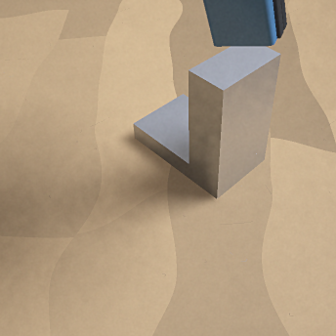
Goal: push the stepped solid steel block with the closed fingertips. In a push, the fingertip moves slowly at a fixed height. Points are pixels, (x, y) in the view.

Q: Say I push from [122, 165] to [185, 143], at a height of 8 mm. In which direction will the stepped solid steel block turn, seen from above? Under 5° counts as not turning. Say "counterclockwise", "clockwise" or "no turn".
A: clockwise
